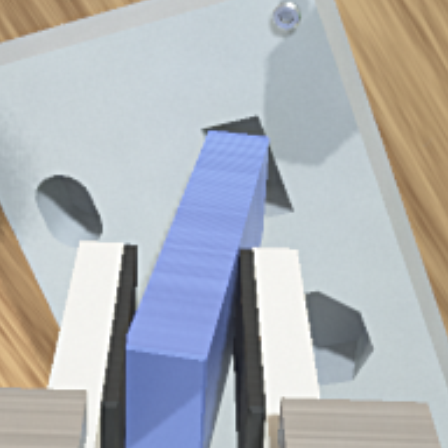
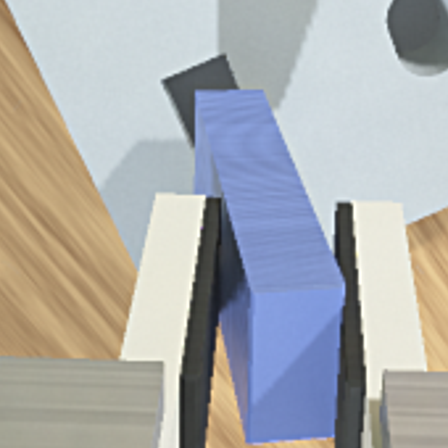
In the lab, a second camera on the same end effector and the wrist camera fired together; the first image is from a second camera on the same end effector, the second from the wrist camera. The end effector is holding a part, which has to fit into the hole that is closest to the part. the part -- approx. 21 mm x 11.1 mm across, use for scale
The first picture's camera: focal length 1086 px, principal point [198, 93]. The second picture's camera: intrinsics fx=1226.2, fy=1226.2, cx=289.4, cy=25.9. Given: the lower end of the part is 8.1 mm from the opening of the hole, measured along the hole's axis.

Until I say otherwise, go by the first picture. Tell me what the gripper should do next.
Twist the part 22° counterclockwise, as seen from its rear end. Move the part 1.2 mm right and 1.5 mm farther from the camera. Then guide it straight in.
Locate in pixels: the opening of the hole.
[247, 170]
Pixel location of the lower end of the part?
[236, 182]
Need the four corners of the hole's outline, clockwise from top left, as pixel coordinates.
[200, 129], [258, 115], [294, 211], [238, 223]
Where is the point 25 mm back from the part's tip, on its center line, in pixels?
[213, 256]
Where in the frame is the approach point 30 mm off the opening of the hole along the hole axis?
[218, 255]
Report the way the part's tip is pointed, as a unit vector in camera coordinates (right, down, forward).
[0.19, -0.41, 0.89]
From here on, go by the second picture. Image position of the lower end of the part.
[227, 148]
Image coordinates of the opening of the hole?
[216, 120]
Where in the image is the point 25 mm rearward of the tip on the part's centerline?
[248, 216]
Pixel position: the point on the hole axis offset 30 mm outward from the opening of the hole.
[244, 195]
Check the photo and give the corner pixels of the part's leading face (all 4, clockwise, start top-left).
[197, 92], [259, 90], [256, 201], [196, 204]
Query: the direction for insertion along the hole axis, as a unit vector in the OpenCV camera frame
[-0.19, -0.30, 0.93]
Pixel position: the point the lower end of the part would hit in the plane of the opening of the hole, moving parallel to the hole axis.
[220, 130]
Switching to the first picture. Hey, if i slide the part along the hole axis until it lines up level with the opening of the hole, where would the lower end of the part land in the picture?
[244, 162]
